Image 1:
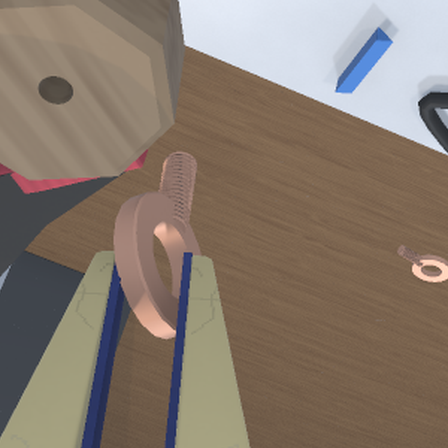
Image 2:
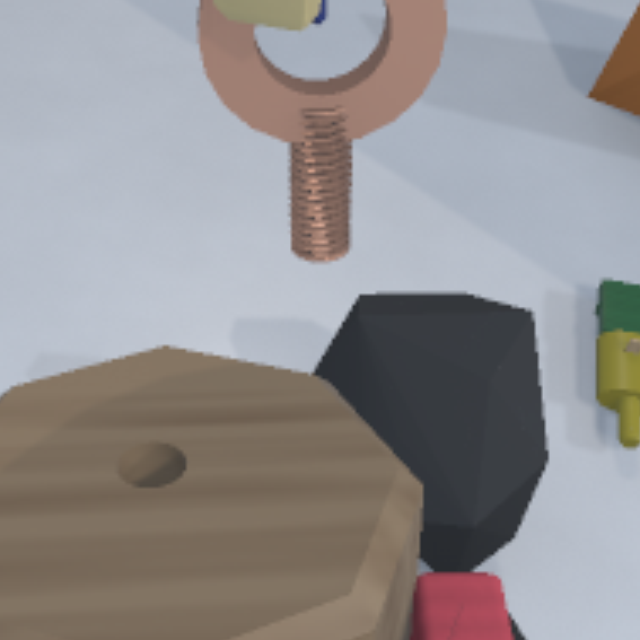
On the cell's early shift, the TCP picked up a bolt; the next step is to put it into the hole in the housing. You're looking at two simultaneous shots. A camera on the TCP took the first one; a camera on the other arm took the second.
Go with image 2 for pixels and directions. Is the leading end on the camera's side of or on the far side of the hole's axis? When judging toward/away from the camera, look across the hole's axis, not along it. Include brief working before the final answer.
Image 2: leading end at [320, 248], hole at [151, 464]
Image 1: leading end at [181, 163], hole at [55, 90]
Let g be the gap along the axis, d the offset away from image 2's camera, and s the offset to the right in image 2
s ≈ 13.4 mm
In image 2 it looks 16.3 mm out along the axis: 0.78 g + 0.63 d - 0.06 s = 16.3
In image 1 it looks 4.7 mm out along the axis: 0.62 g - 0.56 d + 0.54 s = 4.7
Solving: g = 9.6 mm, d = 15.2 mm
Final answer: far side

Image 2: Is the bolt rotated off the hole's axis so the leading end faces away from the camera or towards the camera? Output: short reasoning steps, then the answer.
If it were straight, the bolt would be seen about 61° from end-on
It's seen about 59° from end-on
Its back end leans 61 - 59 = 2° towards the camera, so its leading end points away from the camera
Final answer: away

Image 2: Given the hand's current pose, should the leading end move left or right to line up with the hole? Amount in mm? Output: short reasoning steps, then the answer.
Leading end at [320, 248], hole at [151, 464]
Gap along the axis ≈ 9.7 mm
Pushed straight in, it lands at [318, 346]
Its miss has a component of 168.0 px right
Scale that way ≈ 12.5 px/mm
Offset = 168.0 / 12.5 = 13.4 mm
Final answer: 13.4 mm left

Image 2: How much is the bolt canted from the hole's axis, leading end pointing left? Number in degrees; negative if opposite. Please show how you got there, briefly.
Leading end at [320, 248]
10 mm back along its center line: [320, 137]
If it were straight, that would be at [322, 136]
The difference has a component of 2.0 px left
At about 12.83 px/mm, that's 2.0 / 12.83 = 0.2 mm
Its back end leans asin(0.2 / 10) = 1° that way, so its leading end points right
Final answer: -1
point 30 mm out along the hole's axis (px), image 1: [6, 235]
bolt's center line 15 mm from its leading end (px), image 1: [167, 238]
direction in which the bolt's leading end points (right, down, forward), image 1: [0.03, -0.56, 0.83]
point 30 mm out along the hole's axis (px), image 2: [128, 87]
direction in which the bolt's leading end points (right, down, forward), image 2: [0.02, 0.86, 0.50]
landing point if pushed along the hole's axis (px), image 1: [186, 122]
